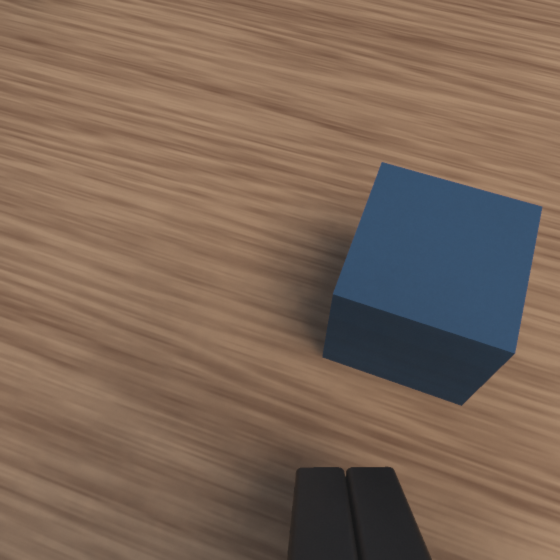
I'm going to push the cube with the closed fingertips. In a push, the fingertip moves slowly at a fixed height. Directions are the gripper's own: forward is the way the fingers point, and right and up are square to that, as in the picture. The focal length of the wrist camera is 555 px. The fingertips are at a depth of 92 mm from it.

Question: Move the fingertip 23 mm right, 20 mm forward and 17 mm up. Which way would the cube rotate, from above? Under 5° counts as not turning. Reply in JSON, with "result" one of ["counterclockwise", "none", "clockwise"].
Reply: {"result": "counterclockwise"}

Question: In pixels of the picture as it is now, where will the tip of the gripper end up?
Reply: (457, 344)

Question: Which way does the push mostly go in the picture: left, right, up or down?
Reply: up

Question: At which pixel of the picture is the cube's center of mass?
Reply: (423, 288)

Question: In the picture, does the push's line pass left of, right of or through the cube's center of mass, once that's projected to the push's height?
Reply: Right of it

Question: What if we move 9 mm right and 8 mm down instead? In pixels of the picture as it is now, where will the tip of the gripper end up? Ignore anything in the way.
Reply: (393, 531)
